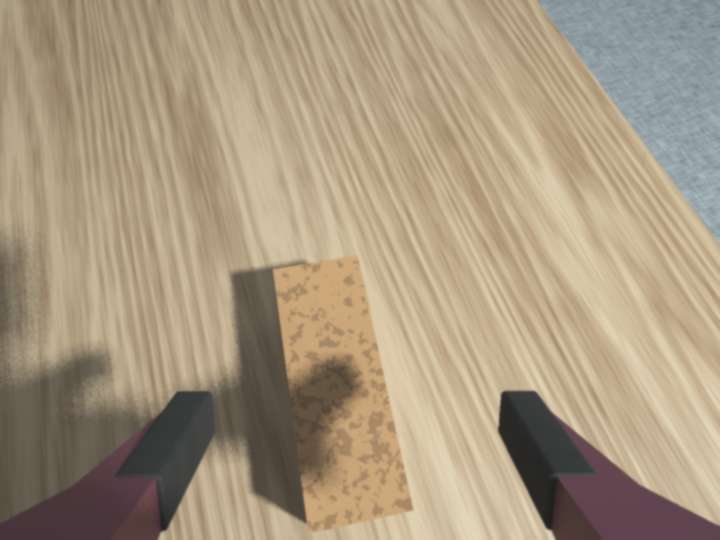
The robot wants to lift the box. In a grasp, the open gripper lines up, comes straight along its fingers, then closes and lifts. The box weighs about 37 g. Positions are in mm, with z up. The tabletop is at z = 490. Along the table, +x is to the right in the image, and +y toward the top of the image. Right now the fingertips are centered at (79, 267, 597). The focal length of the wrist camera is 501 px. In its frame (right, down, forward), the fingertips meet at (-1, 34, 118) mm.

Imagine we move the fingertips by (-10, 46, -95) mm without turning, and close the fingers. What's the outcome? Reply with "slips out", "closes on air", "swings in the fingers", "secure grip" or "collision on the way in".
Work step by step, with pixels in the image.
Open fingertips: (259, 347) and (409, 347)
Their height above the table: 12 mm
Way in: clear.
The fingers overlap it by 44 mm from their tips.
Width at the pads: 41 mm
Once gripped, the pads press on it head-on.
Weight: about 37 g
Center of mass: (337, 390)
The pads can hold that.
Answer: secure grip
